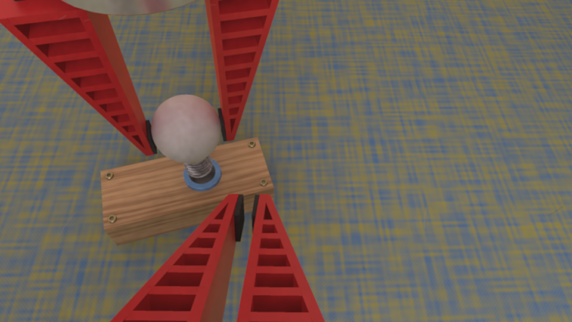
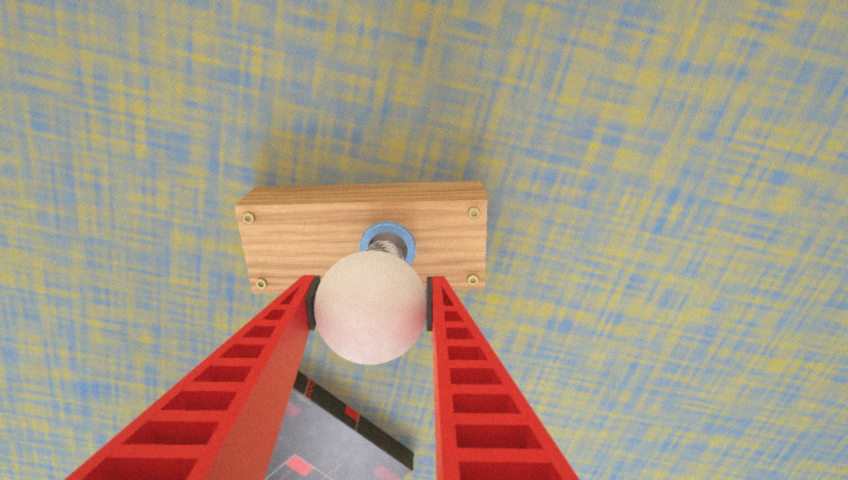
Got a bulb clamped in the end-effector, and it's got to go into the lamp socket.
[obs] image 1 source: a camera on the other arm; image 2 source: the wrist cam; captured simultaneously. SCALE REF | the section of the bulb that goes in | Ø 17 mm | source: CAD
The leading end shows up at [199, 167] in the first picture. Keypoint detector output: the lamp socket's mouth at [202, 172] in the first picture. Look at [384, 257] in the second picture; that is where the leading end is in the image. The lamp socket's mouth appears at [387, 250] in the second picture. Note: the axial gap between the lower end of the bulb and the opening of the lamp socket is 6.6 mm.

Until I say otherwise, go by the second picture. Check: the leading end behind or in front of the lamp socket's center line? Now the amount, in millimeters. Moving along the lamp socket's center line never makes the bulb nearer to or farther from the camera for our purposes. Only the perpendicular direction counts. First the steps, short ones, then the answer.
The second picture: leading end at [384, 257], lamp socket at [387, 250]
The first picture: leading end at [199, 167], lamp socket at [202, 172]
Let g be the gap along the axis, d the offset away from the second picture's camera, and s the offset to the right in the second picture
s ≈ -0.8 mm
In the second picture it looks 3.2 mm out along the axis: 0.44 g + 0.9 d = 3.2
In the first picture it looks 3.5 mm out along the axis: 0.54 g - 0.81 d - 0.22 s = 3.5
Solving: g = 6.6 mm, d = 0.3 mm
Answer: behind, 0.3 mm
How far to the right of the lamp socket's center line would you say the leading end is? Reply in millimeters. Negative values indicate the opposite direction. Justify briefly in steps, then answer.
Leading end at [384, 257], lamp socket at [387, 250]
Gap along the axis ≈ 6.6 mm
Pushed straight in, it lands at [385, 250]
Its miss has a component of 1.8 px to the left
Scale that way ≈ 2.32 px/mm
Offset = 1.8 / 2.32 = 0.8 mm
Answer: -0.8
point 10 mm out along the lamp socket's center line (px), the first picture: [199, 164]
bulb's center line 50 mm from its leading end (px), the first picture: [182, 116]
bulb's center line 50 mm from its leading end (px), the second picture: [366, 324]
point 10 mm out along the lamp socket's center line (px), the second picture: [385, 261]
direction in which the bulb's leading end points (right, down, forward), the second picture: [0.05, -0.38, 0.92]
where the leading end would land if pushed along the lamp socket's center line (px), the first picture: [200, 172]
